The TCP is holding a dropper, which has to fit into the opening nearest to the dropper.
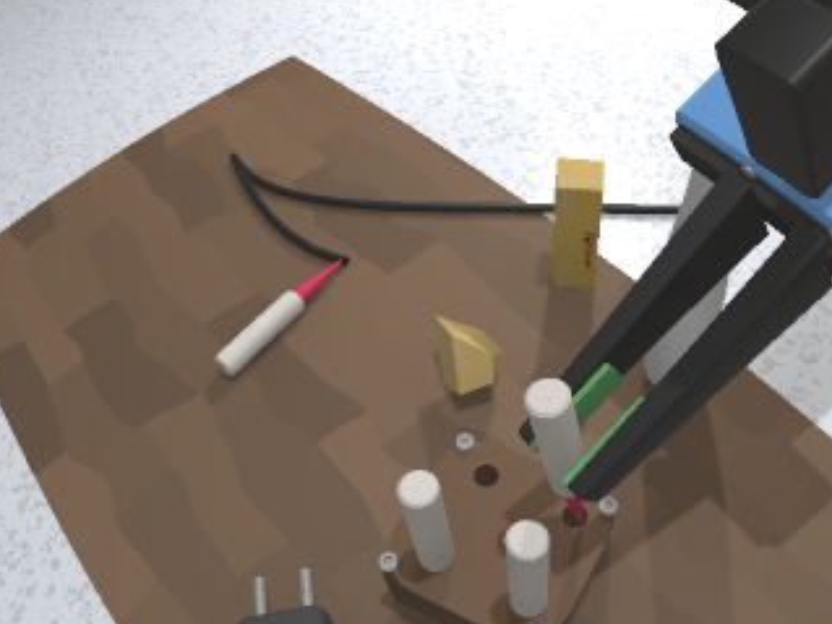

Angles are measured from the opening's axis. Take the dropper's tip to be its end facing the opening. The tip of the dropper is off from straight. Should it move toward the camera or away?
toward
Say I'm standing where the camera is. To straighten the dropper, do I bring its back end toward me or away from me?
Away
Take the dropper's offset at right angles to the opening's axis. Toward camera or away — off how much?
2.2 mm toward the camera.
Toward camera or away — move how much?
2.2 mm away from the camera.
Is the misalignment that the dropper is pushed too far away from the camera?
No
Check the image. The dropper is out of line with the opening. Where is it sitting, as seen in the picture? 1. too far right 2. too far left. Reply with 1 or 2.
1
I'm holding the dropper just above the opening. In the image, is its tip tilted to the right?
Yes
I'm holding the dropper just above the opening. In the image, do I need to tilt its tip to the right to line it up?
No
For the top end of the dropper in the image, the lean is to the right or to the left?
left
